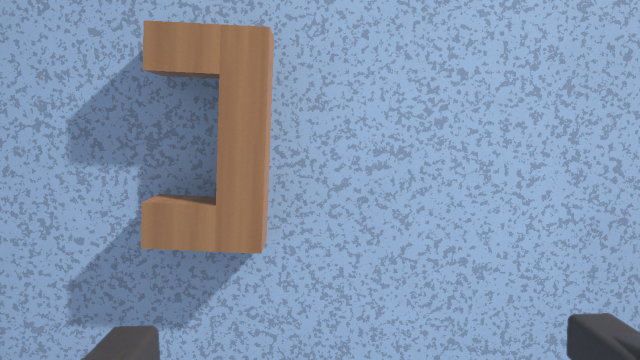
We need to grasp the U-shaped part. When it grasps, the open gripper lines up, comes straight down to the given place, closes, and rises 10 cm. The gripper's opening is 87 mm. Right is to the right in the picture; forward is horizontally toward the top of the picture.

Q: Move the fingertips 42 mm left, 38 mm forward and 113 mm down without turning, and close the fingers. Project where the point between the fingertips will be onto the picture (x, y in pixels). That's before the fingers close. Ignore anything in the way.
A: (239, 143)

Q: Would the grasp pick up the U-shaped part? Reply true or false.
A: true

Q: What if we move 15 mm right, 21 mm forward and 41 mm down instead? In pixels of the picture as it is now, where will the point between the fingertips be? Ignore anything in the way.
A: (402, 211)

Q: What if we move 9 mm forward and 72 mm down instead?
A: (343, 231)

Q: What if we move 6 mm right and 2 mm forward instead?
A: (389, 334)

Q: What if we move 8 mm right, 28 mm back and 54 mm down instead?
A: (370, 352)
